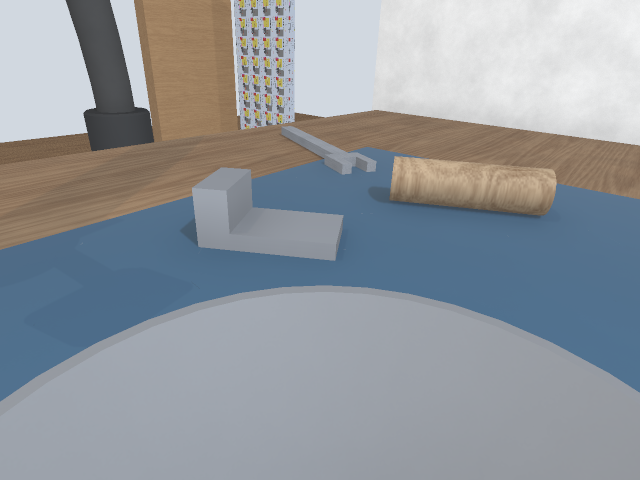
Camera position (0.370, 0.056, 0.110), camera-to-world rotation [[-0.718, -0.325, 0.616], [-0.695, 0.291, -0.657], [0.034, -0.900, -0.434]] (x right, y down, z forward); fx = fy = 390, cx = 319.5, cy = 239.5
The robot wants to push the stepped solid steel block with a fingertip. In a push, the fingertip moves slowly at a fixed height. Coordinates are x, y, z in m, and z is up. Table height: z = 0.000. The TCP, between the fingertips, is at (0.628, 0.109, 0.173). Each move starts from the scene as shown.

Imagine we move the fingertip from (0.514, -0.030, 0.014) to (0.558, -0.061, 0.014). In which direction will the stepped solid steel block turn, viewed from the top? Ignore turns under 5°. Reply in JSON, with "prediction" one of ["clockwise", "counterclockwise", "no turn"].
{"prediction": "clockwise"}

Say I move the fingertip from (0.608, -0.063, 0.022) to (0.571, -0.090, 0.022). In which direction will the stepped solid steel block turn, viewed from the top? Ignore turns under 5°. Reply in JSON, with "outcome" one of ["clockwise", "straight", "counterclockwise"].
{"outcome": "clockwise"}

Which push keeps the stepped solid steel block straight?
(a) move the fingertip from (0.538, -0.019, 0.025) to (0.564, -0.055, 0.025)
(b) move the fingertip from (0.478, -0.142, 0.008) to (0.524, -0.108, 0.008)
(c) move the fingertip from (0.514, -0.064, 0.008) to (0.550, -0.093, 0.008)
(b)
